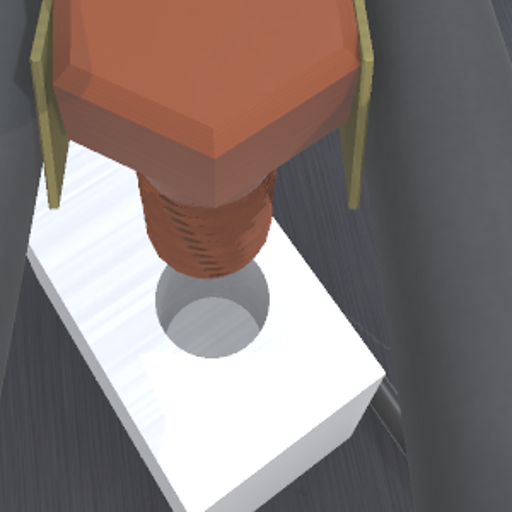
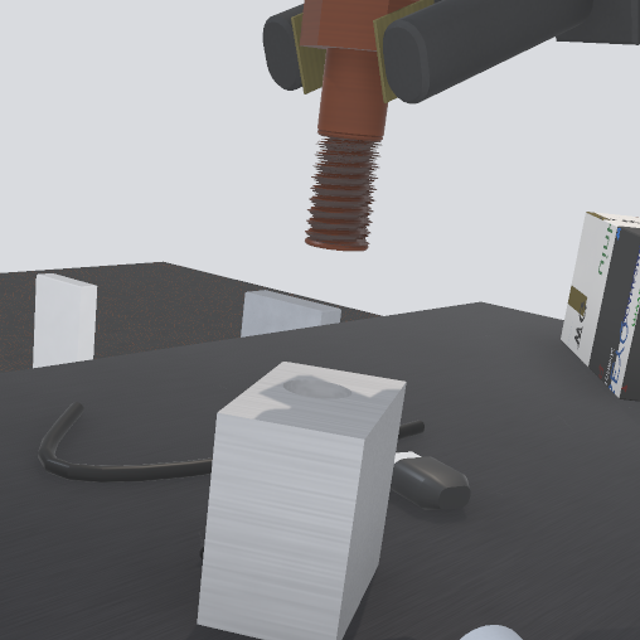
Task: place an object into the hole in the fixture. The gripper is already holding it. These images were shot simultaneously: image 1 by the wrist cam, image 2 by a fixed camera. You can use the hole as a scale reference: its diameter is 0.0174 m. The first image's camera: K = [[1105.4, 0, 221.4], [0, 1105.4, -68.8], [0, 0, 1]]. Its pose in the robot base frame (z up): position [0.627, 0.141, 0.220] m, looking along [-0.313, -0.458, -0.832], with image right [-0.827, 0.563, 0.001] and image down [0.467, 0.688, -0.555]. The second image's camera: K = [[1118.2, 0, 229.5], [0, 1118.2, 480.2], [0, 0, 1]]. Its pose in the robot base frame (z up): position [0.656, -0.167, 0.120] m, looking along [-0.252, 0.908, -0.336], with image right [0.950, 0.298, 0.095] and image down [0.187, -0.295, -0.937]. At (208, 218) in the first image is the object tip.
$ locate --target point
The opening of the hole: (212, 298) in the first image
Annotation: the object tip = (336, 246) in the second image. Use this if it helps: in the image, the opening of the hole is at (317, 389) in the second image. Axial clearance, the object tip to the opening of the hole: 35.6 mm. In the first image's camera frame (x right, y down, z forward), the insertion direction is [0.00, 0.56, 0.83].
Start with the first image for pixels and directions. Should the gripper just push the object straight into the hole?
Yes. It's lined up and straight, so push it straight in.

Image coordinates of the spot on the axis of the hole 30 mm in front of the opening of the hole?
(211, 233)

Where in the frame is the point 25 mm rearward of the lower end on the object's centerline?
(206, 138)

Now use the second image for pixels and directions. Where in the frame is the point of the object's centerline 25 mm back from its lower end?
(349, 138)

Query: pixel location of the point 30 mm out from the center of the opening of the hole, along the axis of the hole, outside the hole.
(332, 269)

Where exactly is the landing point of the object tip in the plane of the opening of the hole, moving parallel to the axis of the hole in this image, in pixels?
(318, 389)

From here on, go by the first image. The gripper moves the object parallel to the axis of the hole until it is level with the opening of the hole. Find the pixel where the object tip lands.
(210, 297)
